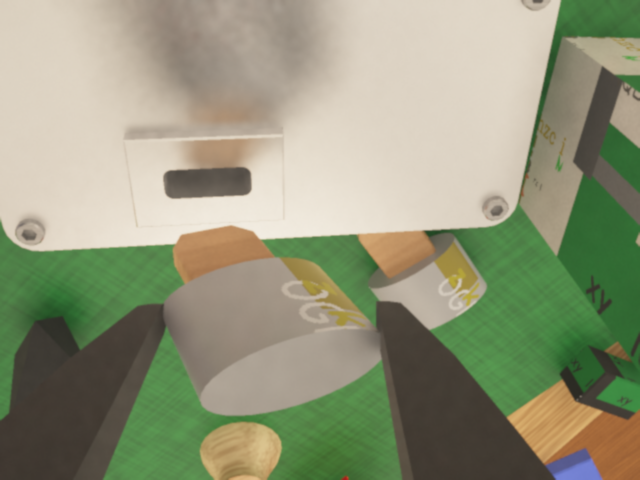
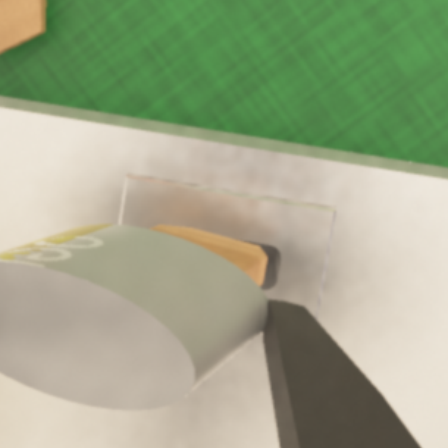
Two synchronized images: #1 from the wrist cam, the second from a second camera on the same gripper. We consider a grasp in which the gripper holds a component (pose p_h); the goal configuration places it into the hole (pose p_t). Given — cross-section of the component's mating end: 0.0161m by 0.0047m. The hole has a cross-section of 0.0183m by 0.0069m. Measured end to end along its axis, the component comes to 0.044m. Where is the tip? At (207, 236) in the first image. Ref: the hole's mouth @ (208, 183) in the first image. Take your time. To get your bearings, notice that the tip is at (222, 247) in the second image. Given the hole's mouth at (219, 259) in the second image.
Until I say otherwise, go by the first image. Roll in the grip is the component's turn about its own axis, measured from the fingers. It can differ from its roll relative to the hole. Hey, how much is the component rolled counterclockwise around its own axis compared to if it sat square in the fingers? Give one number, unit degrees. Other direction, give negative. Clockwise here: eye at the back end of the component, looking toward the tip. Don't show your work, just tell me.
-2
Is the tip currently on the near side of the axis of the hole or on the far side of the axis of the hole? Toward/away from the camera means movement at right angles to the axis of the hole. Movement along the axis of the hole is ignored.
Far side
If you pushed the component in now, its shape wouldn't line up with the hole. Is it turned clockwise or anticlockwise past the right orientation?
It's turned clockwise past it.
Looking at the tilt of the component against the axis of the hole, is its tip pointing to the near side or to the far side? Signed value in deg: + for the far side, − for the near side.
7
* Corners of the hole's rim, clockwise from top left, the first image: (161, 170), (251, 166), (252, 195), (165, 199)
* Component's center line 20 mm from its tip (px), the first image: (241, 287)
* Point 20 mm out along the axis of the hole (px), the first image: (207, 236)
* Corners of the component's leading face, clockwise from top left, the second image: (187, 226), (261, 246), (257, 269), (184, 249)
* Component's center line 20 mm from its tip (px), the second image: (161, 279)
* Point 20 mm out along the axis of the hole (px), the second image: (212, 286)
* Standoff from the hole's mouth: 13.9 mm
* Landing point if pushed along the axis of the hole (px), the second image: (226, 232)
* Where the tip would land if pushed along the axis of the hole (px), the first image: (207, 200)
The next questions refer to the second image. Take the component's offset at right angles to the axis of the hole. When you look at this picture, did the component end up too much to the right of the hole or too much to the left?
right
